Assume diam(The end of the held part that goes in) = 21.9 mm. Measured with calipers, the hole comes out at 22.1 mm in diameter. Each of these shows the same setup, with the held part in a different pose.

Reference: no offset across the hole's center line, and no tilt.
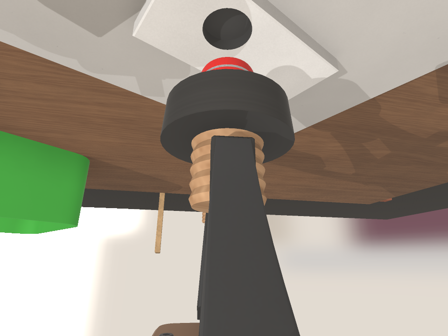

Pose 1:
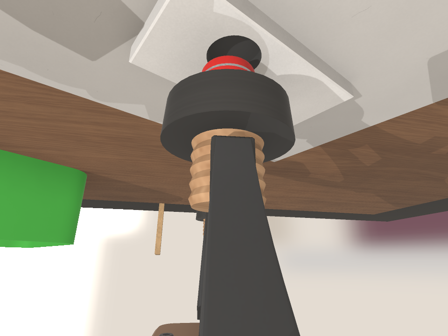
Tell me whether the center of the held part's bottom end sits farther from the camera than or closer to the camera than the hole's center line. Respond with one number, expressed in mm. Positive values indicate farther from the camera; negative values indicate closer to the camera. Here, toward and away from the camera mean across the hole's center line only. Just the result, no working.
4.0
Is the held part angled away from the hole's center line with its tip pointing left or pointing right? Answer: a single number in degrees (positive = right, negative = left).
0
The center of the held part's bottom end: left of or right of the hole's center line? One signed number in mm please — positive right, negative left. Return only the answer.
-2.3
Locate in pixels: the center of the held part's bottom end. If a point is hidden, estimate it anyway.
[228, 74]
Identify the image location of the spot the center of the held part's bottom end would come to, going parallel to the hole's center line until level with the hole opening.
[228, 65]

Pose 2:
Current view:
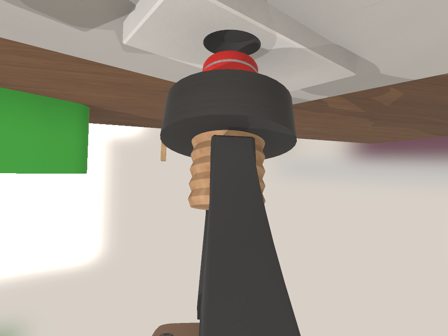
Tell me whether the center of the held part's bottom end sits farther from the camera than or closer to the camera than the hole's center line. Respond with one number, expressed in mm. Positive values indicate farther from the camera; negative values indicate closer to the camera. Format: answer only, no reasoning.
3.6
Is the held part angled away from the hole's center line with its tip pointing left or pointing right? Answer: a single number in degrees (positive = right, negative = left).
-1
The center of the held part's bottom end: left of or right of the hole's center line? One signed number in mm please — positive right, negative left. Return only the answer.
-0.2
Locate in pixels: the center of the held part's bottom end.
[230, 68]
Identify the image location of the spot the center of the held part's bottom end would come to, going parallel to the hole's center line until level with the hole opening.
[231, 49]

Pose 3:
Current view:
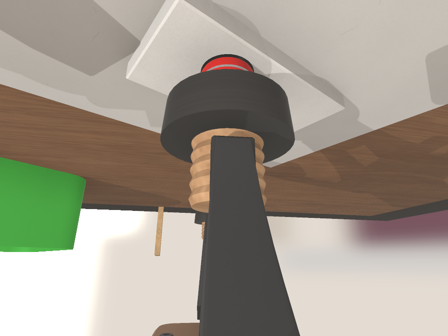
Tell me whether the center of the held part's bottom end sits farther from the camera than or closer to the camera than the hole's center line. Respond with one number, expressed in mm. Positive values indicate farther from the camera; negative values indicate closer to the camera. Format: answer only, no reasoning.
-0.1
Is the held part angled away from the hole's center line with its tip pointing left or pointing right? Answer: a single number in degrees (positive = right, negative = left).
0
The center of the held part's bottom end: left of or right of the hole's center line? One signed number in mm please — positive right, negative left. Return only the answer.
0.0
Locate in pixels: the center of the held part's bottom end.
[227, 75]
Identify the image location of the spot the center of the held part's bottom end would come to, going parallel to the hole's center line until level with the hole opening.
[227, 73]

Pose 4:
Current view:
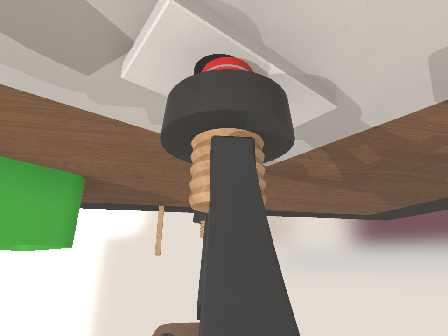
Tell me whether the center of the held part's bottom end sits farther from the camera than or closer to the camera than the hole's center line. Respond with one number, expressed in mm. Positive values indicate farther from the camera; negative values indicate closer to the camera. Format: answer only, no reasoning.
-1.7
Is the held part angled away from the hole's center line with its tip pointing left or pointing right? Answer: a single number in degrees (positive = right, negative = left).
0
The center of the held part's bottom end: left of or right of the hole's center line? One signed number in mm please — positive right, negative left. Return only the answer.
3.1
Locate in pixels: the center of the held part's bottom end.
[227, 75]
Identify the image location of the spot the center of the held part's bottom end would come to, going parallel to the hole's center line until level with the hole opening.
[227, 70]

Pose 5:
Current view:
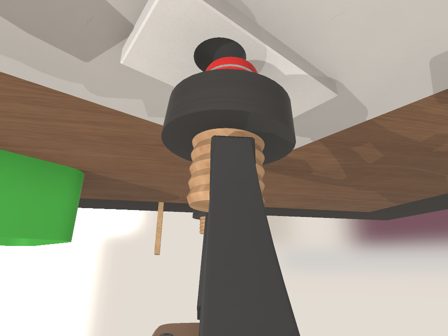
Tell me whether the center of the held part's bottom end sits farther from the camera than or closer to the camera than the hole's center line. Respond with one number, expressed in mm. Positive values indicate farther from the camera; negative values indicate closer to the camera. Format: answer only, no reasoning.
0.6
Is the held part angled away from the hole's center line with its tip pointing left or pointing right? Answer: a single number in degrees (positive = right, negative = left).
3
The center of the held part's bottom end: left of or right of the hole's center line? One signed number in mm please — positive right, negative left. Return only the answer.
4.8
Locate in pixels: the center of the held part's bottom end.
[231, 75]
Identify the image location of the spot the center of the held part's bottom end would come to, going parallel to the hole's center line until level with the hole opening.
[231, 59]
